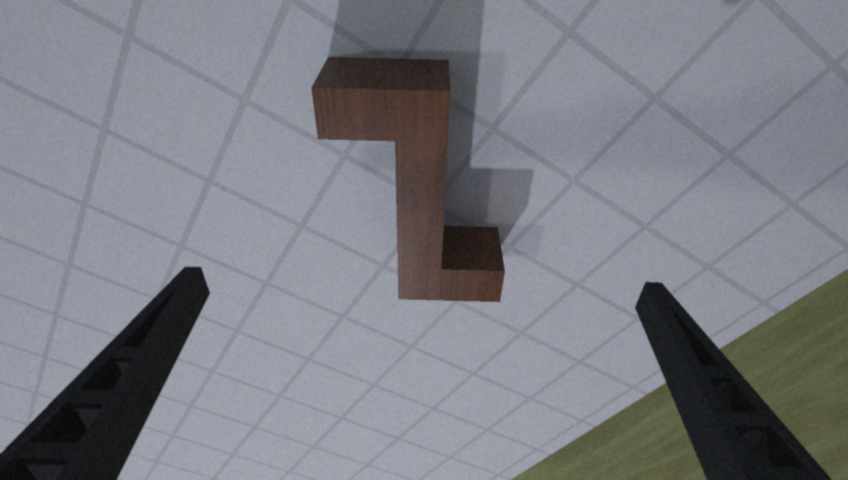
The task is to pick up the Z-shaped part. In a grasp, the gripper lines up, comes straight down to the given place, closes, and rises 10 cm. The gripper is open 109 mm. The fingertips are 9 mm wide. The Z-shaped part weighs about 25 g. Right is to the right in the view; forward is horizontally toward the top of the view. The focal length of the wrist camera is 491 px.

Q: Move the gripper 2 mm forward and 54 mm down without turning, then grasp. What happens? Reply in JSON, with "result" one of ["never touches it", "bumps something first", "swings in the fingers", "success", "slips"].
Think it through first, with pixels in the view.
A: Open fingertips: (264, 166) and (590, 177)
Their height above the table: 3 mm
Way in: clear.
The fingers overlap it by 22 mm from their tips.
Width at the pads: 13 mm
Once gripped, the pads press on it head-on.
Weight: about 25 g
Center of mass: (421, 189), 1 mm horizontally from the middle of where it's gripped
The pads can hold that.
Answer: {"result": "success"}
